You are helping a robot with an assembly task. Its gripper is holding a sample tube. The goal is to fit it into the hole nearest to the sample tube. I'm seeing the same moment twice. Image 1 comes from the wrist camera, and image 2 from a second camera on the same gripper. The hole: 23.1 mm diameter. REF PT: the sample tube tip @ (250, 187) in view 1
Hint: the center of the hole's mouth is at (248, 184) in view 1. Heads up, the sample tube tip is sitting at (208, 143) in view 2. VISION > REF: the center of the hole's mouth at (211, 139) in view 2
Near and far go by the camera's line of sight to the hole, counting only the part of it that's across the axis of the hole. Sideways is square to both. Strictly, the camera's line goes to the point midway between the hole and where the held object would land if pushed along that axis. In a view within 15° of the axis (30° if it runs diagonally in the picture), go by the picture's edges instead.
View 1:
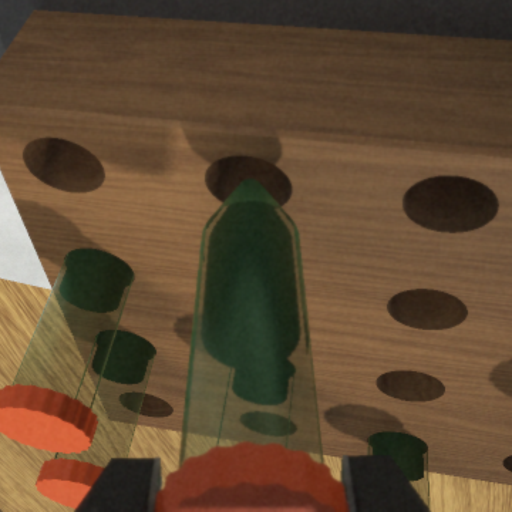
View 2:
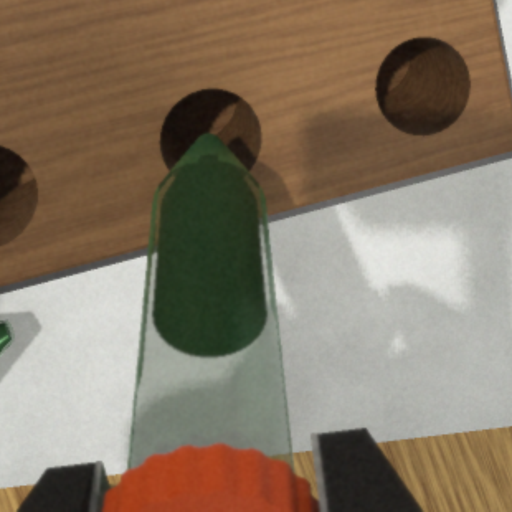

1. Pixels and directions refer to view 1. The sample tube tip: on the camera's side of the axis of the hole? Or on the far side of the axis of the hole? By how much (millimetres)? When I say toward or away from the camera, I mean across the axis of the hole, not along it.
camera's side, 0.6 mm
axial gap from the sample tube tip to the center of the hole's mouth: 1.1 mm
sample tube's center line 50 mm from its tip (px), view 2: (209, 336)
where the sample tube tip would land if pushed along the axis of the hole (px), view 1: (250, 184)
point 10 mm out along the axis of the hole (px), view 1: (241, 218)
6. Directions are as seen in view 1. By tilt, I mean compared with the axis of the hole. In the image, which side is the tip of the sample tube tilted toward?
Left
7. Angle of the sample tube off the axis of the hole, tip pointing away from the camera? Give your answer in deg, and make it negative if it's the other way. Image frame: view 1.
19
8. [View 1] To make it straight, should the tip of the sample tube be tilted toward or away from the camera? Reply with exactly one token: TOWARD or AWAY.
TOWARD
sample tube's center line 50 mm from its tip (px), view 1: (250, 351)
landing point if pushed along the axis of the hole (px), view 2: (208, 142)
